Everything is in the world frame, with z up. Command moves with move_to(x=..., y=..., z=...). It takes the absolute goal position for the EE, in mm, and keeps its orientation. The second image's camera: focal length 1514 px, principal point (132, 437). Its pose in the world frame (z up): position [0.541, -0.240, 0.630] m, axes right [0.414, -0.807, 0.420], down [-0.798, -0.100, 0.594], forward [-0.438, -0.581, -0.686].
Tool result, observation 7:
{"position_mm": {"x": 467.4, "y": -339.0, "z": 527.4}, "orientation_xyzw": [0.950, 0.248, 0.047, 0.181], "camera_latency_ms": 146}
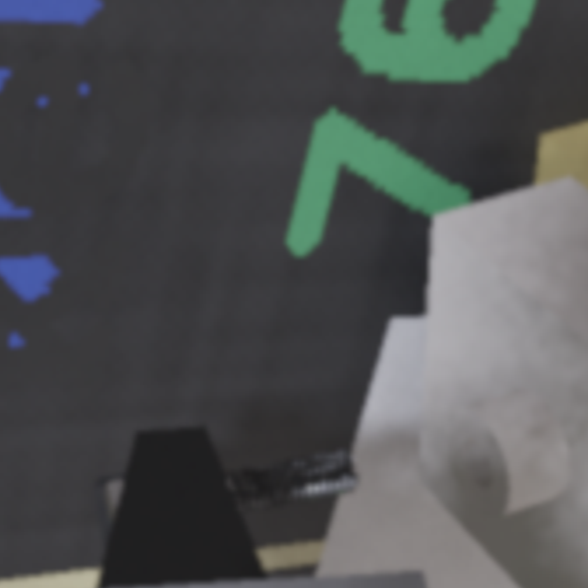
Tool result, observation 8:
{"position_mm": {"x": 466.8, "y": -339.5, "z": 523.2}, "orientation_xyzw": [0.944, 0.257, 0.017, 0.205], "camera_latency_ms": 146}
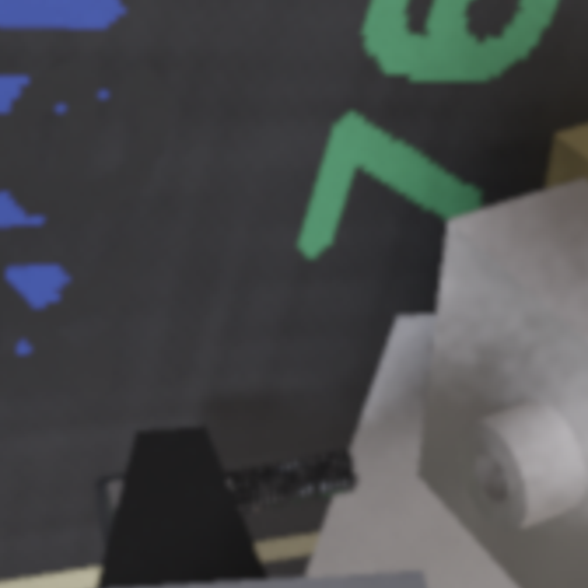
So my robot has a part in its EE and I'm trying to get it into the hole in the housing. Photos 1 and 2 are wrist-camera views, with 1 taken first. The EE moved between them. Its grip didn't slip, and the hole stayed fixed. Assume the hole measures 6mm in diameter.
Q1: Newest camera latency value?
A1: 146 ms
